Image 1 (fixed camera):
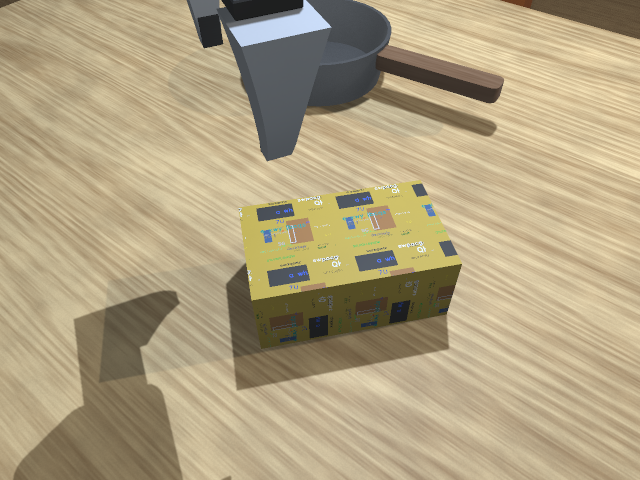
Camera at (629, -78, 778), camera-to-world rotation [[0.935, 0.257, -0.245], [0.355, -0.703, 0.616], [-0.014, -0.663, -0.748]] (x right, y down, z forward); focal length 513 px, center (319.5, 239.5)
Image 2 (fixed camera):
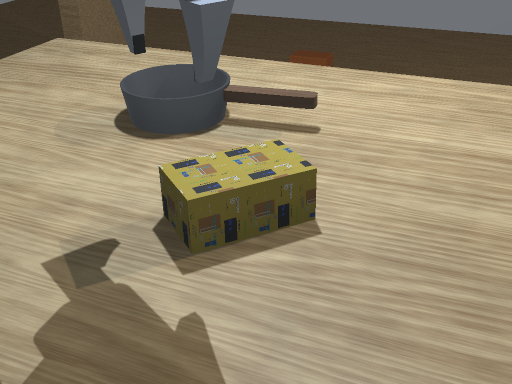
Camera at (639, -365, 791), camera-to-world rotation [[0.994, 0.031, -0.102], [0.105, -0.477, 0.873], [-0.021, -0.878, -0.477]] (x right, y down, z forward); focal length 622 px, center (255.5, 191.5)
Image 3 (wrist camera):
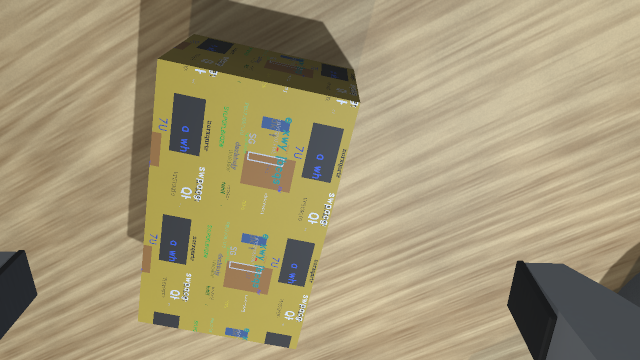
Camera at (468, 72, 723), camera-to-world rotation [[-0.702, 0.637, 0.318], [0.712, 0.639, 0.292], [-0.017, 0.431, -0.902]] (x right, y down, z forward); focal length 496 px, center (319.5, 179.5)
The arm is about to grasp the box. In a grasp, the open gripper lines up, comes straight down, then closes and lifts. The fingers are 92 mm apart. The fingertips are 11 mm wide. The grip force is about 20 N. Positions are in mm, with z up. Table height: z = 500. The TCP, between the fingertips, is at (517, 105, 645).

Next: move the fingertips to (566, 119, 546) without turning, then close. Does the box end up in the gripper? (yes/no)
yes

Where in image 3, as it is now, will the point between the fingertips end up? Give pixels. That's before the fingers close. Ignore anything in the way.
(241, 219)

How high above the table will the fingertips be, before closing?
46 mm

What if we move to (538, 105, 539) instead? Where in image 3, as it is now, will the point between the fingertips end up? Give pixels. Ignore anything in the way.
(262, 146)
